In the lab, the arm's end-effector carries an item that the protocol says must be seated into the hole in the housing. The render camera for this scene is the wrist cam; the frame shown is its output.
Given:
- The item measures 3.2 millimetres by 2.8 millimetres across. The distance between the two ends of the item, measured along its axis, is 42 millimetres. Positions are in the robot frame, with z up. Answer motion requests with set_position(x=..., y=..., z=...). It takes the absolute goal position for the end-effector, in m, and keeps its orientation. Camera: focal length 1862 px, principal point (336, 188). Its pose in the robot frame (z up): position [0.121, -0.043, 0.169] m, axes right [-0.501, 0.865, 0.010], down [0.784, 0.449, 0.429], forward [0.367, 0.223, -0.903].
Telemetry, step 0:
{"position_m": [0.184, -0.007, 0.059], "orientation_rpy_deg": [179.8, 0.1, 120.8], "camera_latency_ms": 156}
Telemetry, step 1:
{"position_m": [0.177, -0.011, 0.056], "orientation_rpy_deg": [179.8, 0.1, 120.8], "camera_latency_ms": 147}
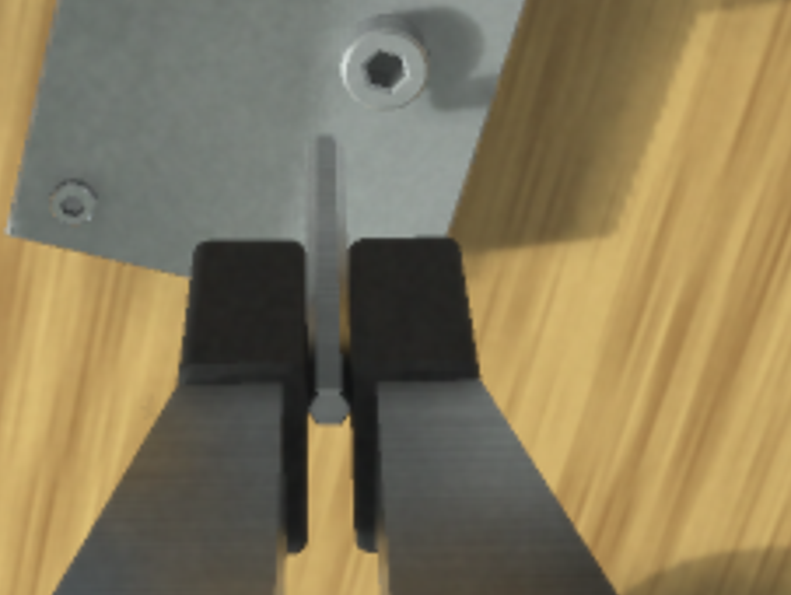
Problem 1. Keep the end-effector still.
set_position(x=0.177, y=-0.011, z=0.056)
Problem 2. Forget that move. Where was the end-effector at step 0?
[0.184, -0.007, 0.059]
